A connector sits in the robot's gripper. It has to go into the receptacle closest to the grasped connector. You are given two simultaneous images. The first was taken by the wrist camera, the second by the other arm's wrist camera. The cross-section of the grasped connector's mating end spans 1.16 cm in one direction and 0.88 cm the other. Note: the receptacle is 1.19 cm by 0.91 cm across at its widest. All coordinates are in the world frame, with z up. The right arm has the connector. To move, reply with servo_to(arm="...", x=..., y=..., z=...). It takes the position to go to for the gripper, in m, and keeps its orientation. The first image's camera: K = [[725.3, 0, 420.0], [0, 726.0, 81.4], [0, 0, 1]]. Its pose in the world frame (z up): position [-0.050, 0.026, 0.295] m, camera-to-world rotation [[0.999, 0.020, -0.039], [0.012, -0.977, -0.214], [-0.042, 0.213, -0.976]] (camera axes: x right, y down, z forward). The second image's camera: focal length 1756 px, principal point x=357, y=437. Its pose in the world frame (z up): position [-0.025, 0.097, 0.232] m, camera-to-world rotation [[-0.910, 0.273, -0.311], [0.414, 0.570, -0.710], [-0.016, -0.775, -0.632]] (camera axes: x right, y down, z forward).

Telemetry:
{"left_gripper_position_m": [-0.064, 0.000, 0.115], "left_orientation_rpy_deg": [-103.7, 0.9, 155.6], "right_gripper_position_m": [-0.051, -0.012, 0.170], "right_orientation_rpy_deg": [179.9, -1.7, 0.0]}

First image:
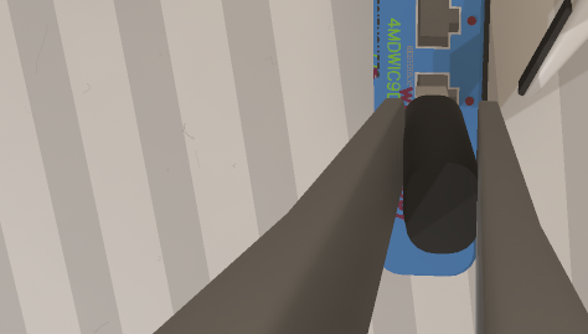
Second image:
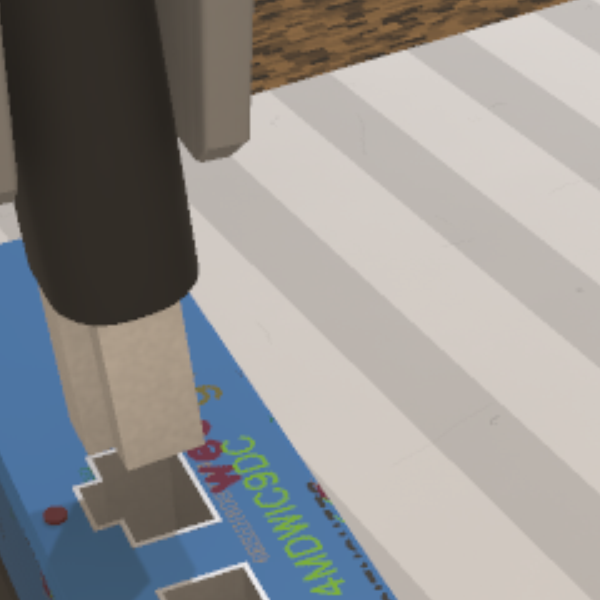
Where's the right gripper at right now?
[-0.051, -0.012, 0.170]

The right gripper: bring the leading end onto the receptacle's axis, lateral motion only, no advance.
servo_to(arm="right", x=-0.051, y=-0.011, z=0.170)
